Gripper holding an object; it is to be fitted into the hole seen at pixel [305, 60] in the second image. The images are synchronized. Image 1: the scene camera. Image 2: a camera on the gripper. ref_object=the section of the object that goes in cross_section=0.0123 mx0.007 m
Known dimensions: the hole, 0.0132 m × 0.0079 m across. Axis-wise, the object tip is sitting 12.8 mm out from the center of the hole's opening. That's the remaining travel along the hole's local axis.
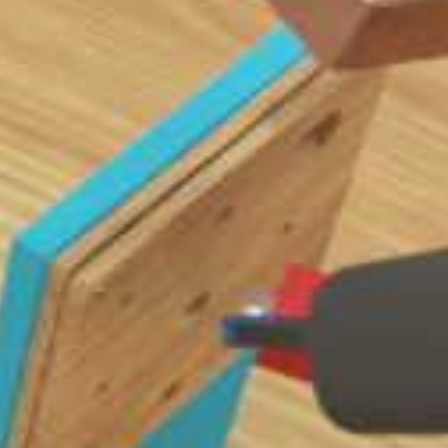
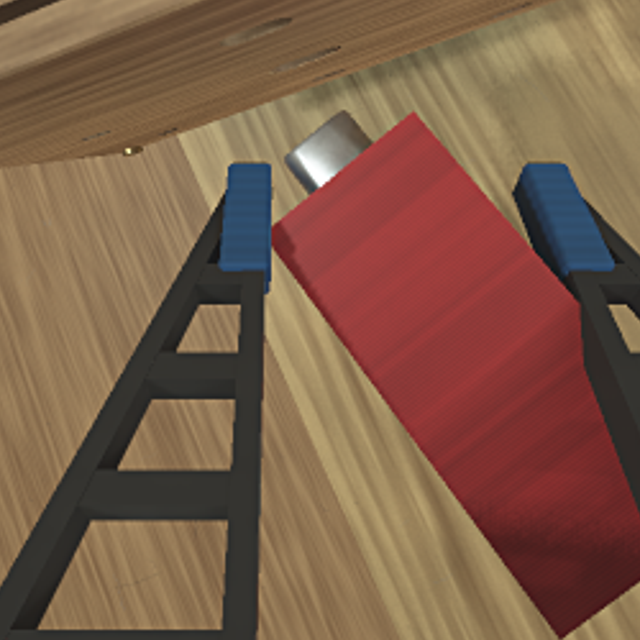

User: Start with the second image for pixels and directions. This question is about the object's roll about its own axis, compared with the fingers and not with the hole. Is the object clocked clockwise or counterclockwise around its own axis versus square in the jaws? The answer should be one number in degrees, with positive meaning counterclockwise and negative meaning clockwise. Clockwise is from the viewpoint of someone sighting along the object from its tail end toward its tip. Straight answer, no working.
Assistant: 14
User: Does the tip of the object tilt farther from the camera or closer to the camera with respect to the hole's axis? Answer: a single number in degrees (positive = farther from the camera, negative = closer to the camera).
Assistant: 3
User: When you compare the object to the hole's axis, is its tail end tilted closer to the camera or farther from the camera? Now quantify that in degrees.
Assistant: 3 degrees closer
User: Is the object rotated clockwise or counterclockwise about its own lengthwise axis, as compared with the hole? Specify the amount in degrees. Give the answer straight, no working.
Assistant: 2 degrees clockwise
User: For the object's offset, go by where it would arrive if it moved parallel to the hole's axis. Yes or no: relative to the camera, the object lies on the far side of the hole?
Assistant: No
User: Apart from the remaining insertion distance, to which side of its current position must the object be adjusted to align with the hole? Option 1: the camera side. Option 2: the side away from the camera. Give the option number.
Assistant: 2
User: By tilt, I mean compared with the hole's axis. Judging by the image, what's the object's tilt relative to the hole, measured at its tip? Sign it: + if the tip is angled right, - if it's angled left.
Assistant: -20°
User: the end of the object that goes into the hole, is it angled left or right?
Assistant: left
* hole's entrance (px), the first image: [195, 308]
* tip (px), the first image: [245, 304]
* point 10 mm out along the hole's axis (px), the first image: [227, 328]
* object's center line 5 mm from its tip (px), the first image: [264, 310]
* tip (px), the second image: [313, 134]
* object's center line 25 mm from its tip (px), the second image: [425, 275]
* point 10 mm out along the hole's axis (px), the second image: [323, 115]
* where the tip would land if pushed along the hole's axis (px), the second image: [286, 54]
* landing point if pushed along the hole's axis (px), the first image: [203, 278]
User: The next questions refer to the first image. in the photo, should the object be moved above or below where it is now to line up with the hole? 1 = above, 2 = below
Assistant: 2
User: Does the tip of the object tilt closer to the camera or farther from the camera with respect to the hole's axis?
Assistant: closer
